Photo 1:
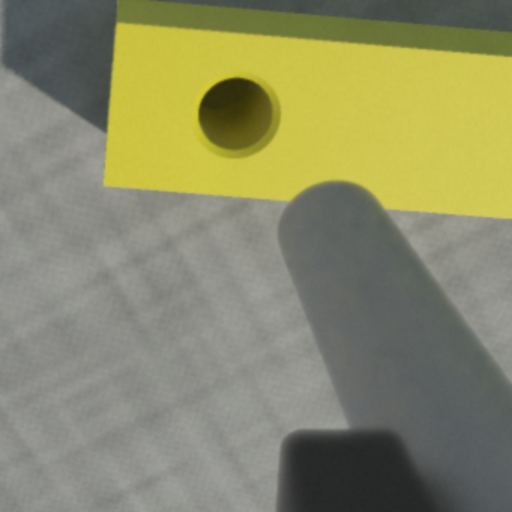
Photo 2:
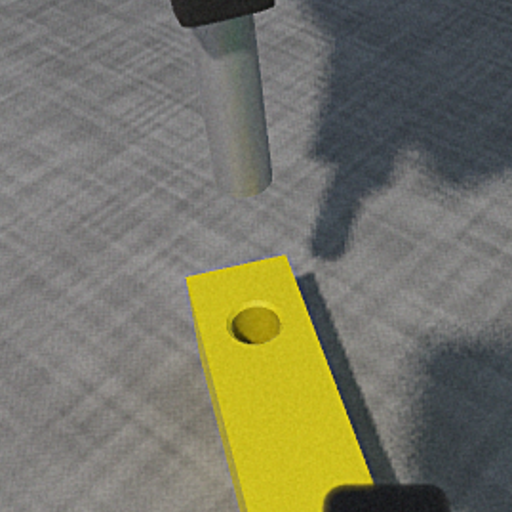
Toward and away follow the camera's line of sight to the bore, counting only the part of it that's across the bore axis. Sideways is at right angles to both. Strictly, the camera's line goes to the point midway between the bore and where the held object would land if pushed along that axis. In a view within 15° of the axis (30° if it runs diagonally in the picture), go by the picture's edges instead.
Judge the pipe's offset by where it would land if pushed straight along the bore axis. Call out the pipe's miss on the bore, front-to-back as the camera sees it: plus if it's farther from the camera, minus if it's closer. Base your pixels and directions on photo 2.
-4 mm
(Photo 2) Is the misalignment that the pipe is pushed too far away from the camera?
No
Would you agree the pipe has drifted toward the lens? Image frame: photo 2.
Yes
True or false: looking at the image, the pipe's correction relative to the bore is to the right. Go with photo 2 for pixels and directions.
False
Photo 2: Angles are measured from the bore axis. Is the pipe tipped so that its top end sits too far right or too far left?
left
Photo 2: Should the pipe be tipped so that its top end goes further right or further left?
right
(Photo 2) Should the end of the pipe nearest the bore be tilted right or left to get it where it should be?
left
